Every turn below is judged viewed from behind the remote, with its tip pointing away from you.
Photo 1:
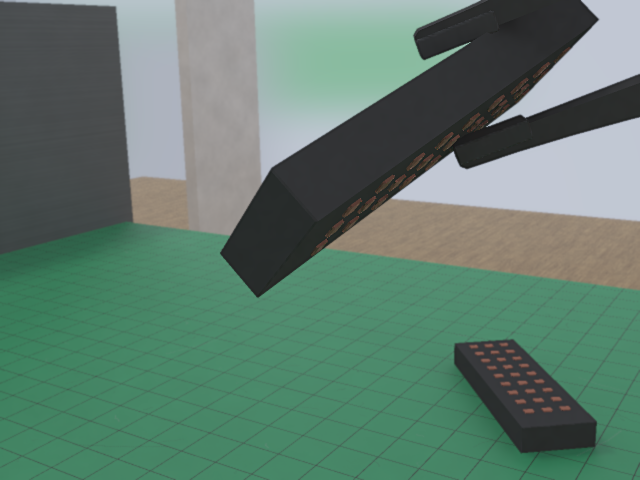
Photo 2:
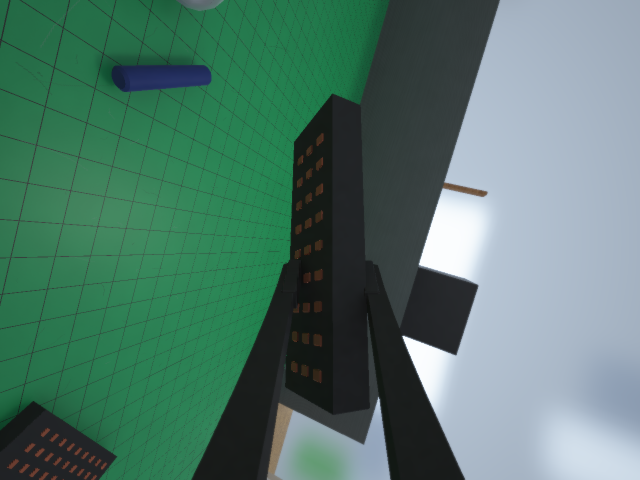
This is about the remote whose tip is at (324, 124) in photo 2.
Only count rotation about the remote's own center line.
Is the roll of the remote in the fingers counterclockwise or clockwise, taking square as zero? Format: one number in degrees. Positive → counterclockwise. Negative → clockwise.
-30
